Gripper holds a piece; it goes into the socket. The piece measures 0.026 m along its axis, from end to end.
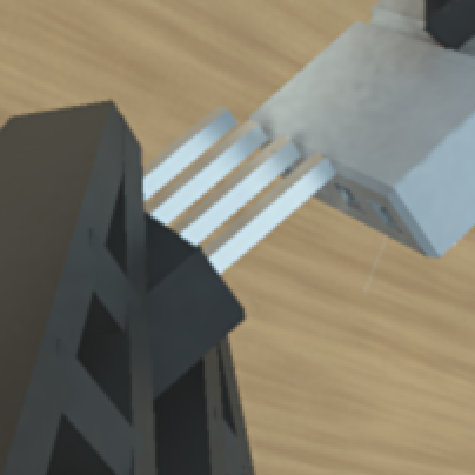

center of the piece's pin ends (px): [274, 137]
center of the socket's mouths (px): [331, 189]
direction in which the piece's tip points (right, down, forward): [0.72, -0.65, 0.24]
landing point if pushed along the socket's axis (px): [277, 134]

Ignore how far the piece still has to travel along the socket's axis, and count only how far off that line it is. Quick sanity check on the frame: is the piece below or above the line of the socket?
Above

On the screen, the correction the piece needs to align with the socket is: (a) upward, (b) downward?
(b) downward

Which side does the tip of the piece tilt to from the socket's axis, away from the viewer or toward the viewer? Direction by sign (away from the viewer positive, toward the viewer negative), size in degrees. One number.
0.9

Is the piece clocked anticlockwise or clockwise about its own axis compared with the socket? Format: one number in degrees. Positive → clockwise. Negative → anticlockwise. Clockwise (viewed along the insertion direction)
1.2

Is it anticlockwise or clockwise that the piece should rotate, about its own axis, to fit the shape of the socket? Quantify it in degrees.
1.2 deg anticlockwise

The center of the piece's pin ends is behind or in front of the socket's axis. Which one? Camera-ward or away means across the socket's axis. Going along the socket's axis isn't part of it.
behind

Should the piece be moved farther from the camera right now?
No

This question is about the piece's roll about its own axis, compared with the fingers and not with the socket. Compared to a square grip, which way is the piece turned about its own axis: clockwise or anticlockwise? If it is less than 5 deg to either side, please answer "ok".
anticlockwise
